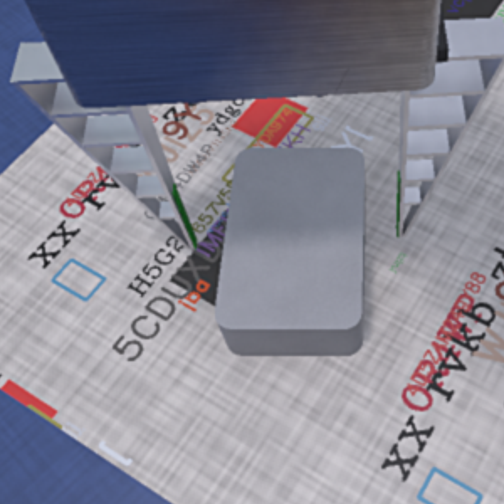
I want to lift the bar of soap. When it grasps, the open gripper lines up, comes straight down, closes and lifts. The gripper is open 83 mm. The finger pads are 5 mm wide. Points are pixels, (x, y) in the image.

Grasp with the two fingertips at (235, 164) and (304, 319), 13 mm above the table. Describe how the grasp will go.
A finger hits the bar of soap on the way in.
